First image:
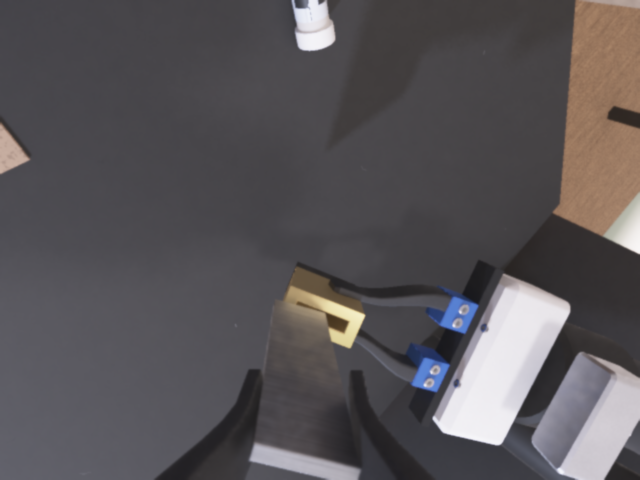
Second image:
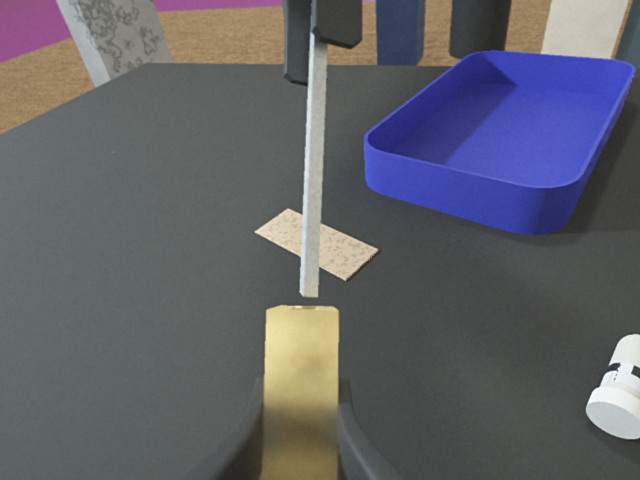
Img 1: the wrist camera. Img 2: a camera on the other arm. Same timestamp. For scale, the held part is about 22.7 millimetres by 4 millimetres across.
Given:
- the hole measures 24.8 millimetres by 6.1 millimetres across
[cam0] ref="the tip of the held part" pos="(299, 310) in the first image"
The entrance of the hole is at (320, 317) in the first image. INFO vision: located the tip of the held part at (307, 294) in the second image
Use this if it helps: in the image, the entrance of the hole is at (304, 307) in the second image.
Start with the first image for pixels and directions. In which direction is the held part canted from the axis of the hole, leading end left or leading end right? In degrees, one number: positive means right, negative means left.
-3.8
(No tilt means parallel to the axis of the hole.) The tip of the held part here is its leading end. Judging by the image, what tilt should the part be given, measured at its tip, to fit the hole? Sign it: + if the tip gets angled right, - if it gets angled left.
3.8°
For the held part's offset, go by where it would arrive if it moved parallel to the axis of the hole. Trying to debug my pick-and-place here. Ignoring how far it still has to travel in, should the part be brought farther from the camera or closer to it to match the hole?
Farther
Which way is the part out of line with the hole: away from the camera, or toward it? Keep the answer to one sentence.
It is out of line toward the camera.
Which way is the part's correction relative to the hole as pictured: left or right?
Right
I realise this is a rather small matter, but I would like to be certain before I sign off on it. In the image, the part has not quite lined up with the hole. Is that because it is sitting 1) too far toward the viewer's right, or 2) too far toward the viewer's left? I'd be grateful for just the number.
2
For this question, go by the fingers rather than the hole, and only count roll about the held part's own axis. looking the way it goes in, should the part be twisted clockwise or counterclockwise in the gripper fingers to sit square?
counterclockwise
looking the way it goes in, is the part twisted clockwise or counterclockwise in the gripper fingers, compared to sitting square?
clockwise
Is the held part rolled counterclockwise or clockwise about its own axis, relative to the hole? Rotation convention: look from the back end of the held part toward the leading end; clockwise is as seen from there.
Counterclockwise
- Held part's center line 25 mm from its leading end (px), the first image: (299, 330)
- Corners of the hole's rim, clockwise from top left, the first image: (297, 301), (349, 321), (343, 333), (292, 313)
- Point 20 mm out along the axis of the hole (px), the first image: (320, 333)
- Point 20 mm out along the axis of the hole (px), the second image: (306, 236)
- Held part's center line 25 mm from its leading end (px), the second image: (311, 213)
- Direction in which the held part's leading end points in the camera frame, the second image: [-0.04, 1.00, -0.07]
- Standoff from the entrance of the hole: 0.36 cm
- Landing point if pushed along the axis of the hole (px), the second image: (307, 306)
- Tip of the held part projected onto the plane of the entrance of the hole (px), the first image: (299, 307)
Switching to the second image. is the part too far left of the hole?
no
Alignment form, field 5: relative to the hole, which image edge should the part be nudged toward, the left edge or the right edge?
Left edge
